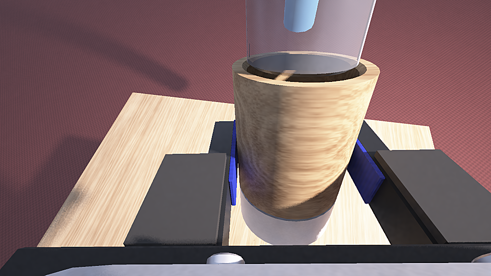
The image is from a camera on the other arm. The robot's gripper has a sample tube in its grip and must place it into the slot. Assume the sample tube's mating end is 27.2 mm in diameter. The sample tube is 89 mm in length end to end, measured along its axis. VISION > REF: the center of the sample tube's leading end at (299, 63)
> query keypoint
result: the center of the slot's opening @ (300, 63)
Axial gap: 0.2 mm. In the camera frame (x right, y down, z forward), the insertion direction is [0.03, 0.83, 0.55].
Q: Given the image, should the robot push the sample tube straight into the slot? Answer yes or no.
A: Yes. It's lined up and straight, so push it straight in.

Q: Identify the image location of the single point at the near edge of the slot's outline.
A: (298, 80)

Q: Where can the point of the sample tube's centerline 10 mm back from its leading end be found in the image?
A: (304, 18)

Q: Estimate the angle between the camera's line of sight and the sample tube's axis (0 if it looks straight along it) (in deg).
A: 77

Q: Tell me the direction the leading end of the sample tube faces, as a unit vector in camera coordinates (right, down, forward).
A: [0.03, 0.83, 0.55]

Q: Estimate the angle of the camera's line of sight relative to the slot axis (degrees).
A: 77

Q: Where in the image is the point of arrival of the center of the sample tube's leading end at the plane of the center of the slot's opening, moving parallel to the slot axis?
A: (299, 63)

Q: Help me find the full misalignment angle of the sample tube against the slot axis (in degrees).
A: 0
